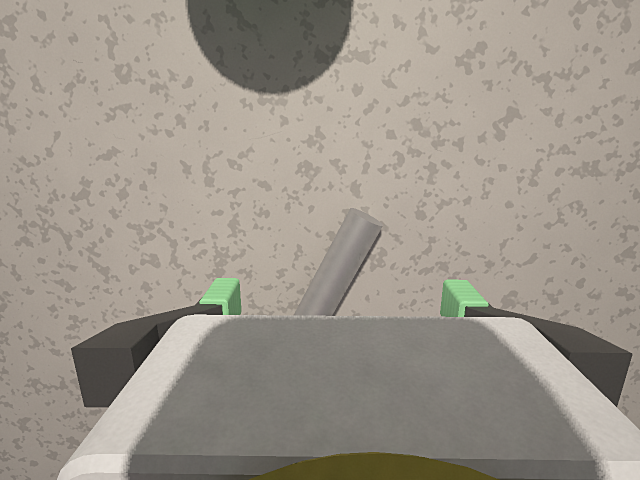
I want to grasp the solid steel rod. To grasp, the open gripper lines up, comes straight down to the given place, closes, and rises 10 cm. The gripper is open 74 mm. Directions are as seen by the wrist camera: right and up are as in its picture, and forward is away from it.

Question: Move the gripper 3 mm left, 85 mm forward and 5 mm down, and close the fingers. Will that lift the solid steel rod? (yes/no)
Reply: yes

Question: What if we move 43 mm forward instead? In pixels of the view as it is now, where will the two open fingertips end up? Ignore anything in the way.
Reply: [259, 282] and [412, 283]

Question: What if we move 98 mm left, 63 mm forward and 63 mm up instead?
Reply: [85, 161] and [221, 161]

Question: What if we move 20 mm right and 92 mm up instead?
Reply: [295, 48] and [495, 48]

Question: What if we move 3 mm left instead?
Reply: [232, 296] and [433, 297]
